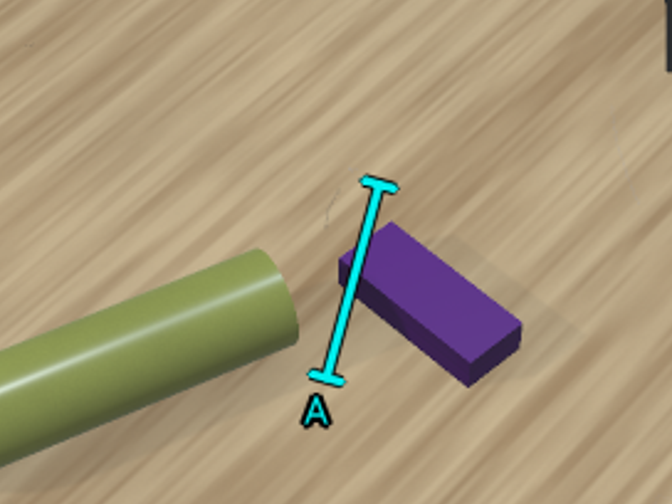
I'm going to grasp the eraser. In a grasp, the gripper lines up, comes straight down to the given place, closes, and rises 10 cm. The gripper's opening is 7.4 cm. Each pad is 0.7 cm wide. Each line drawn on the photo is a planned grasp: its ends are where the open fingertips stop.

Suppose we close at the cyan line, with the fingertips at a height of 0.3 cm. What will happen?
It slips out as the fingers close.
